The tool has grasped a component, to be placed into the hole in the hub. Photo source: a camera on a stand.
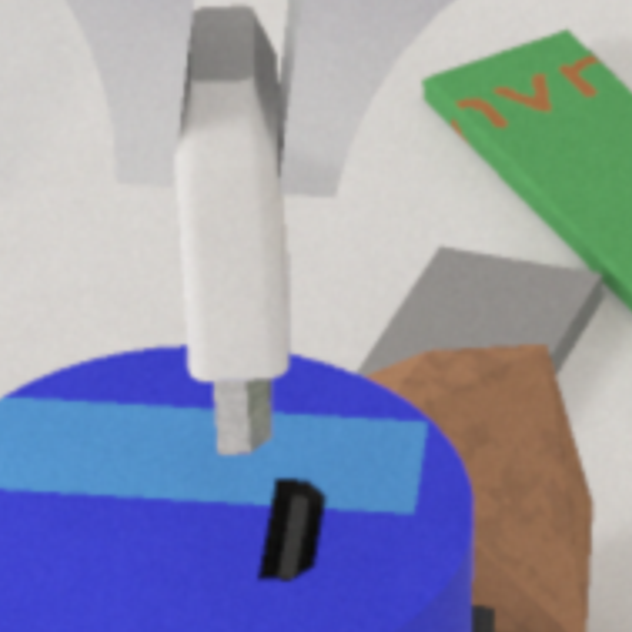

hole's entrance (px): (293, 529)
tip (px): (246, 409)
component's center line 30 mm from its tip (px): (226, 109)
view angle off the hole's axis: 52°
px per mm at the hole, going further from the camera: 7.2
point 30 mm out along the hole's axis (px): (294, 245)
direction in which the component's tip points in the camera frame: [0.01, 0.86, 0.50]
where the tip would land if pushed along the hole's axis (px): (246, 514)

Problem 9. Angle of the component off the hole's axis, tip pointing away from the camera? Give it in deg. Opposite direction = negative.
-3

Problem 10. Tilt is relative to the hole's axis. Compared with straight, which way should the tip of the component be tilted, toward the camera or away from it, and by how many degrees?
Away from the camera, 3°

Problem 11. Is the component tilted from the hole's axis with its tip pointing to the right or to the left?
right

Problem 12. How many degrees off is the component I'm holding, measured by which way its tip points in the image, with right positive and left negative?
3°

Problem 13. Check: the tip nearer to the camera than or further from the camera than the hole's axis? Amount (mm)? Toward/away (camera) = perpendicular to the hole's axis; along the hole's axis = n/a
further, 2 mm

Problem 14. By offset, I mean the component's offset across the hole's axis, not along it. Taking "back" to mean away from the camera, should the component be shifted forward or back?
forward

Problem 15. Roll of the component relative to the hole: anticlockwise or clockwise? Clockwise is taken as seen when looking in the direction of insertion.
anticlockwise

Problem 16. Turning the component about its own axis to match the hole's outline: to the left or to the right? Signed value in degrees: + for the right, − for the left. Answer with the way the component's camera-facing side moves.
-6
